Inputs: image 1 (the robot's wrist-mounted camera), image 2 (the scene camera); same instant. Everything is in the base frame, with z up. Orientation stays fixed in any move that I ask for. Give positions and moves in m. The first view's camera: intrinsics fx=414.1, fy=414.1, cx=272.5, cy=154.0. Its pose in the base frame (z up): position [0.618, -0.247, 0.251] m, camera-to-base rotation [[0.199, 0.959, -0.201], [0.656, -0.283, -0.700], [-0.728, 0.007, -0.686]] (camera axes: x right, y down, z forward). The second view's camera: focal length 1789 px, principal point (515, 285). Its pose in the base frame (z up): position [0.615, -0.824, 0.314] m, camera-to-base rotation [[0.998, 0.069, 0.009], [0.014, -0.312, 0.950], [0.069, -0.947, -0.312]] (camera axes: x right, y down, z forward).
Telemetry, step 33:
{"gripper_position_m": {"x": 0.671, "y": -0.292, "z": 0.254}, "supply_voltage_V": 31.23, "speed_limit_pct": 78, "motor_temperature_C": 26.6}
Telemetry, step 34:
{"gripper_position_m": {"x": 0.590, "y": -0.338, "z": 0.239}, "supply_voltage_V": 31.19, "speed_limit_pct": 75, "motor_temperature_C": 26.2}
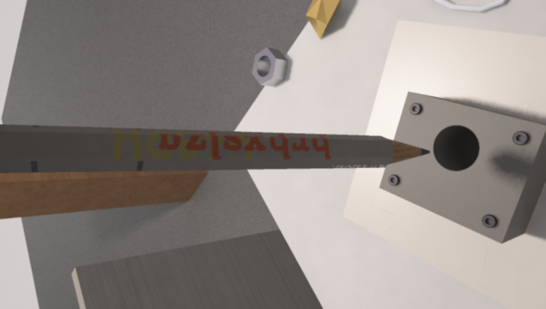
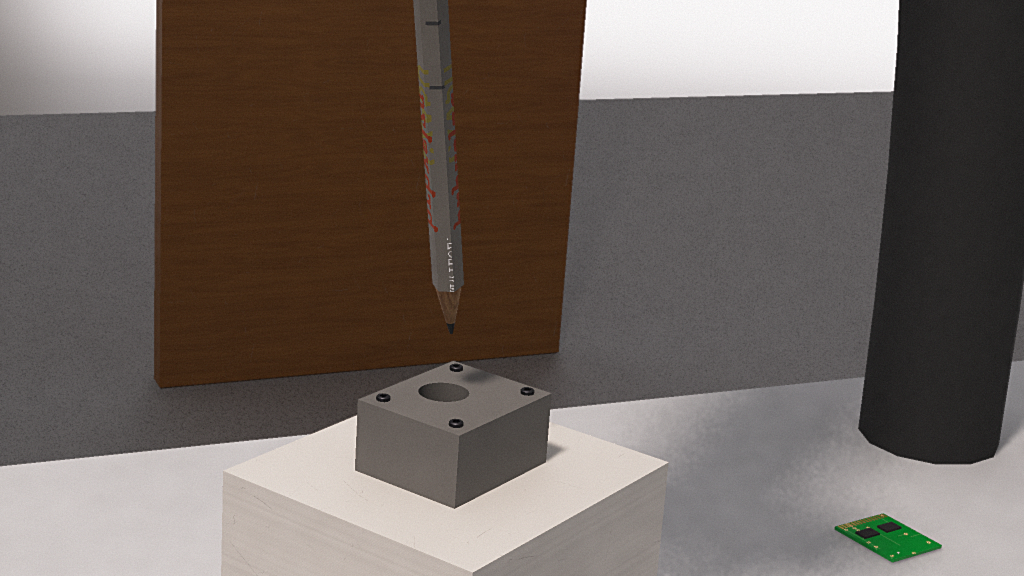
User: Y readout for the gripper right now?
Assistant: -0.338

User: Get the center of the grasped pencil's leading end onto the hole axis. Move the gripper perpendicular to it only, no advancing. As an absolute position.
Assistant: {"x": 0.589, "y": -0.338, "z": 0.239}

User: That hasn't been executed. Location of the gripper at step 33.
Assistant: {"x": 0.671, "y": -0.292, "z": 0.254}

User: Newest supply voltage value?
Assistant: 31.19 V

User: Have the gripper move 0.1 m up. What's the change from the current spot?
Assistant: {"x": 0.000, "y": 0.000, "z": 0.100}
